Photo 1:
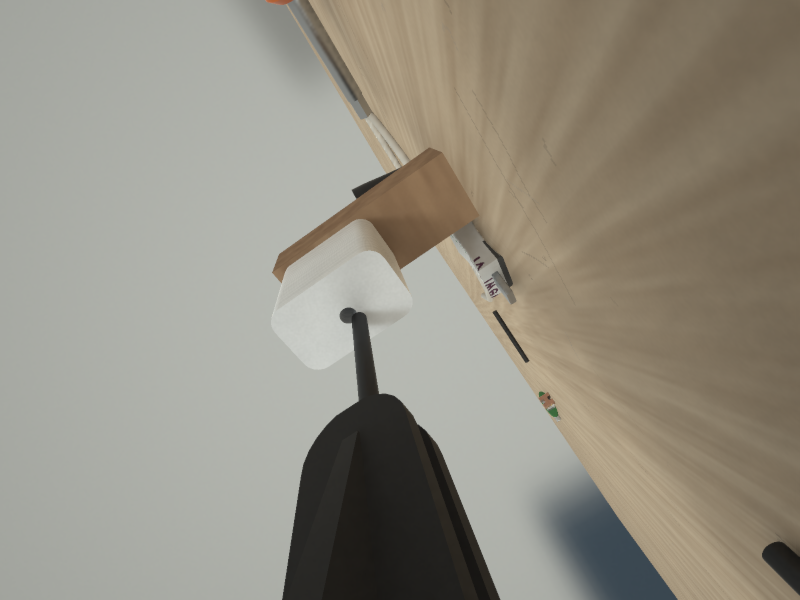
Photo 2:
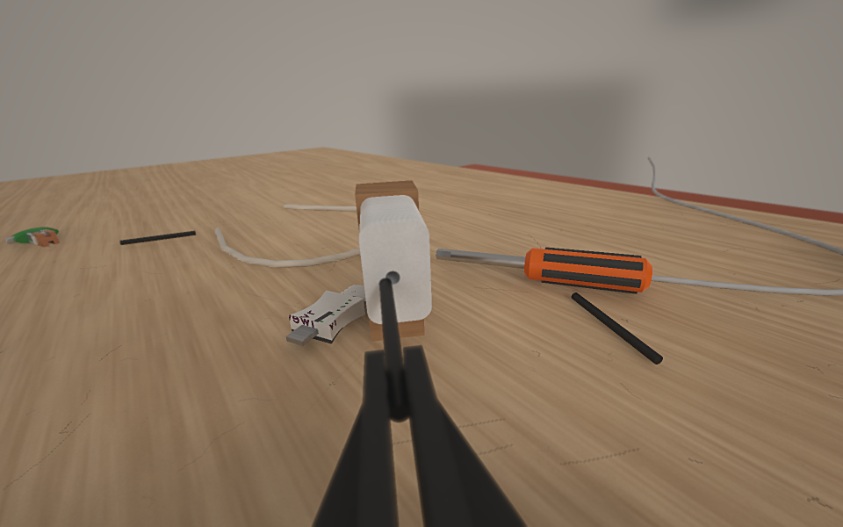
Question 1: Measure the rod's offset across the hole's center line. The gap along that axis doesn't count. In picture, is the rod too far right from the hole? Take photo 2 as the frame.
No

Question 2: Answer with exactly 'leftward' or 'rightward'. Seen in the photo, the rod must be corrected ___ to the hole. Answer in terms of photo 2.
rightward

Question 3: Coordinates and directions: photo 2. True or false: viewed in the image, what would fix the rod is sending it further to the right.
True

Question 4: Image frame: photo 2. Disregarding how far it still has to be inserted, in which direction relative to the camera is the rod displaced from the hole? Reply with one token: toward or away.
away

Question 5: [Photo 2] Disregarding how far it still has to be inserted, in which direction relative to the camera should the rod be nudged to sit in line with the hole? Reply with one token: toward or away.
toward

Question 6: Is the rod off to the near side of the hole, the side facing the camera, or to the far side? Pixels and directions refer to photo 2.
far
